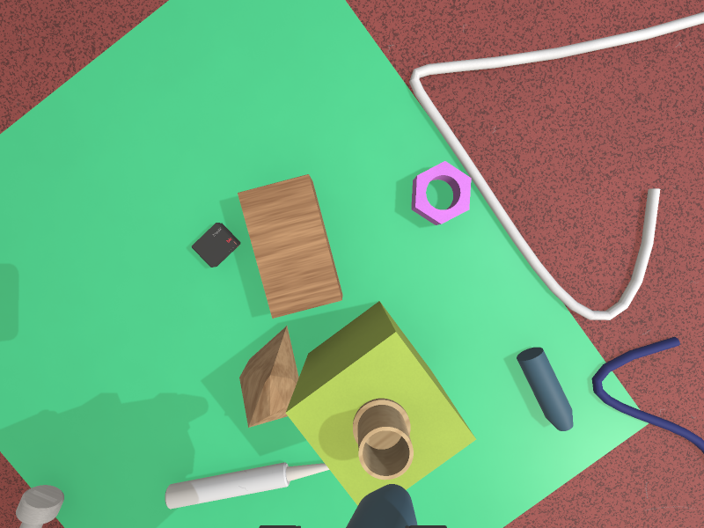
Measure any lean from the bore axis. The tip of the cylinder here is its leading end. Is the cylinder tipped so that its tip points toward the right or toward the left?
Its tip points toward the right.

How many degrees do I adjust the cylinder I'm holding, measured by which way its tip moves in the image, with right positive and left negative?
-19°

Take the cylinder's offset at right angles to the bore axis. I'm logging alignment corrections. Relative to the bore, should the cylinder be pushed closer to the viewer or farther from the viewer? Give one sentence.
It should be pushed farther from the viewer.

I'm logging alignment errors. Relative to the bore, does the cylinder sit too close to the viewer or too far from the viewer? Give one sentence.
It sits too close to the viewer.

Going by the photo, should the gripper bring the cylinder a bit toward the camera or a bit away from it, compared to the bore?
A bit away from the camera, 1.7 mm.

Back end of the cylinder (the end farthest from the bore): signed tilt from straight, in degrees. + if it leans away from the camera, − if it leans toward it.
-5°

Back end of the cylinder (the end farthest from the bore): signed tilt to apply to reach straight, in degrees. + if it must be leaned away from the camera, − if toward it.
5°
